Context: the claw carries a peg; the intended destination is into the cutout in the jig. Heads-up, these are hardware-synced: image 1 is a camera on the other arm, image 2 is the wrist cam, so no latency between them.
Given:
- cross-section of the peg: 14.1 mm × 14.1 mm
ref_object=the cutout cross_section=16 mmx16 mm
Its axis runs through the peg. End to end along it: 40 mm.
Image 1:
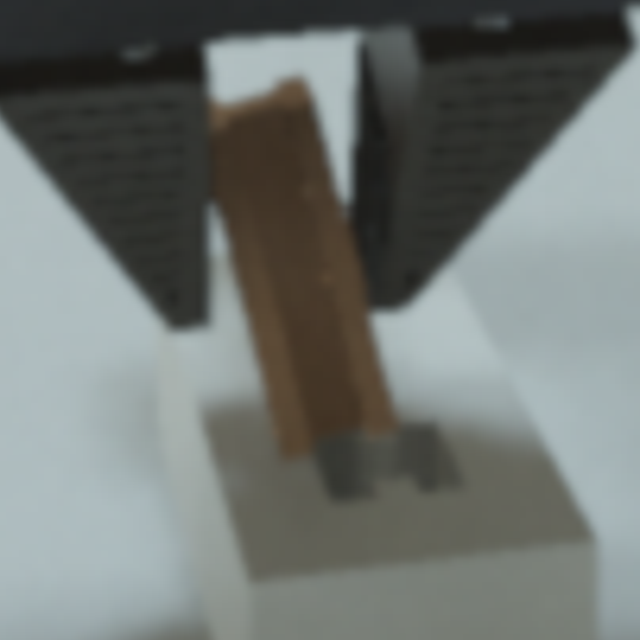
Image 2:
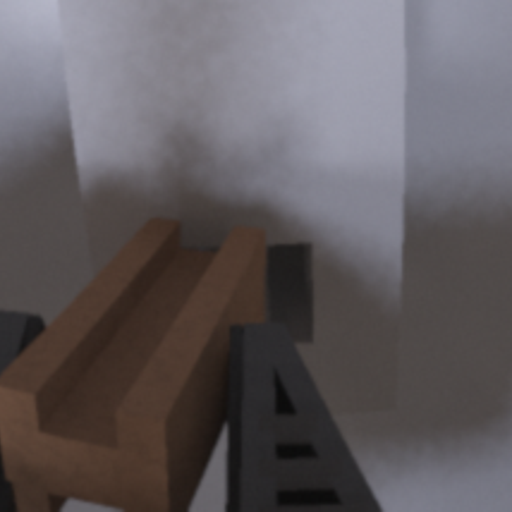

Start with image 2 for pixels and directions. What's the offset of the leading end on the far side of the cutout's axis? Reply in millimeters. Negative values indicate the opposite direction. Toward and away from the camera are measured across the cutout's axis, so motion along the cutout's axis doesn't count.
-4.9

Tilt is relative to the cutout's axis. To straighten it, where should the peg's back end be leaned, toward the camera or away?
It should be leaned away from the camera.

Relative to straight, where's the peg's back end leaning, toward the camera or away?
It's leaning toward the camera.

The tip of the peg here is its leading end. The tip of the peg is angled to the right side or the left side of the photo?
It is angled to the right side.

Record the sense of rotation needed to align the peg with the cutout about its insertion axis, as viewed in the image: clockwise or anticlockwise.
anticlockwise

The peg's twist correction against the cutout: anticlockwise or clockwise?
The twist correction is anticlockwise.
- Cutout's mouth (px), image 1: (384, 460)
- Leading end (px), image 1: (334, 423)
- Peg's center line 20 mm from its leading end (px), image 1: (293, 265)
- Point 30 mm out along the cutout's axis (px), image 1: (380, 222)
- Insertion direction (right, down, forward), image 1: [0.03, 0.95, 0.32]
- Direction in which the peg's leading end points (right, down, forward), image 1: [0.24, 0.95, 0.21]
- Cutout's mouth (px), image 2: (250, 298)
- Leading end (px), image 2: (207, 275)
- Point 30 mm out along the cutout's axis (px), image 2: (250, 466)
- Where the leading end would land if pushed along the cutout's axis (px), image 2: (208, 264)
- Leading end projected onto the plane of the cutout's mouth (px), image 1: (334, 443)
